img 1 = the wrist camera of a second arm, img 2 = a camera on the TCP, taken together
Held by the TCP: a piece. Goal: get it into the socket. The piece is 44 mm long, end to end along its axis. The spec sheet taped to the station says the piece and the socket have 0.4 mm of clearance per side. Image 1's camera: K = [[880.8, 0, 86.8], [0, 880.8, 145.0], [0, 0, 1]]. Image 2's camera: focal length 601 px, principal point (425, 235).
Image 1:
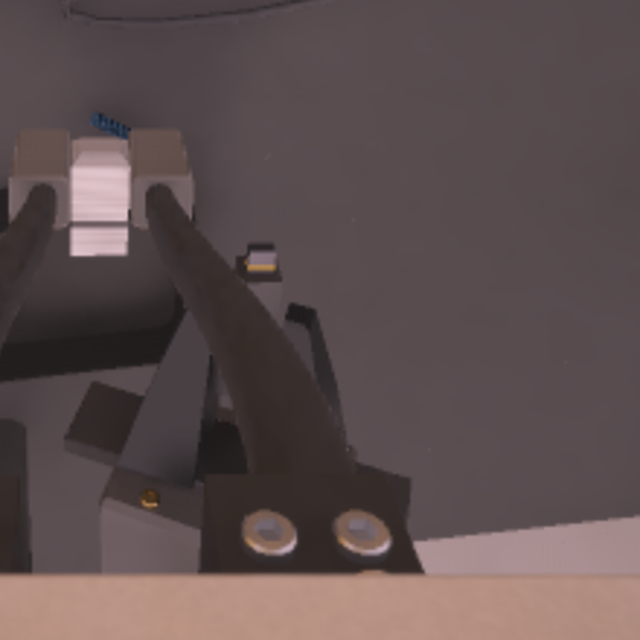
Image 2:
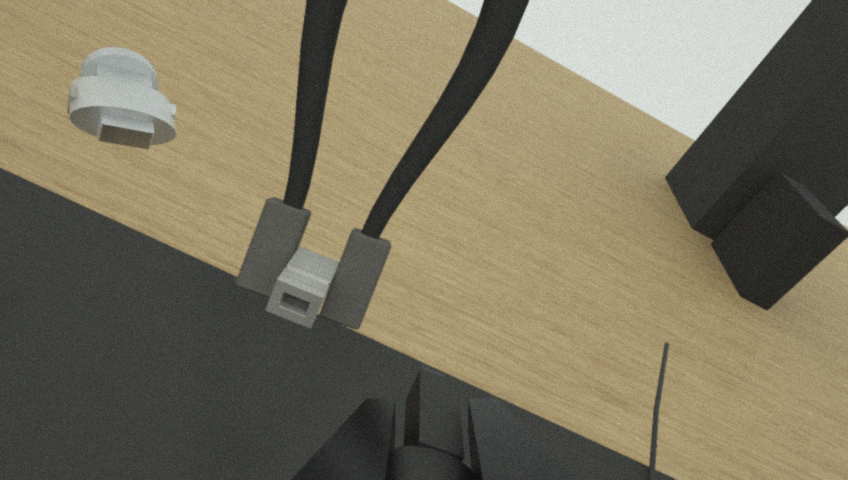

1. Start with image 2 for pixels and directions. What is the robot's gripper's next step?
Shift the piece 33.4 mm left and 6.7 mm closer to the camera. Then guide it straight in.

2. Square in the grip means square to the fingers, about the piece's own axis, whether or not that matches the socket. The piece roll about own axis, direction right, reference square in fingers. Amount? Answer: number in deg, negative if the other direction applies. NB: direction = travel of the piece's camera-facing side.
+23

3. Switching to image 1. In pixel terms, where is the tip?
(262, 247)

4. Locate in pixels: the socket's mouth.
(98, 241)

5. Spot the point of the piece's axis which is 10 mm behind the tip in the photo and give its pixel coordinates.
(257, 282)

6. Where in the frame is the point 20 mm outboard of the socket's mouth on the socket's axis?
(97, 310)

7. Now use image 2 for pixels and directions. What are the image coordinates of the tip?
(431, 375)

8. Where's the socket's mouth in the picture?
(294, 304)

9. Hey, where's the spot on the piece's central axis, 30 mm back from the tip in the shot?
(432, 466)

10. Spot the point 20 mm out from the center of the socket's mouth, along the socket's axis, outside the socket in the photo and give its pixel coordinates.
(269, 348)

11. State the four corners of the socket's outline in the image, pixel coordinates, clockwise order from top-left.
(283, 292), (310, 302), (304, 316), (278, 305)

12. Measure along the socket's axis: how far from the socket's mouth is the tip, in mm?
3.9 mm

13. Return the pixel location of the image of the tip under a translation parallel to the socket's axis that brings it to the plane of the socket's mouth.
(431, 366)

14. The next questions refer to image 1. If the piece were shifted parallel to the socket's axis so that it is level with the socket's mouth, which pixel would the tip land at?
(264, 233)
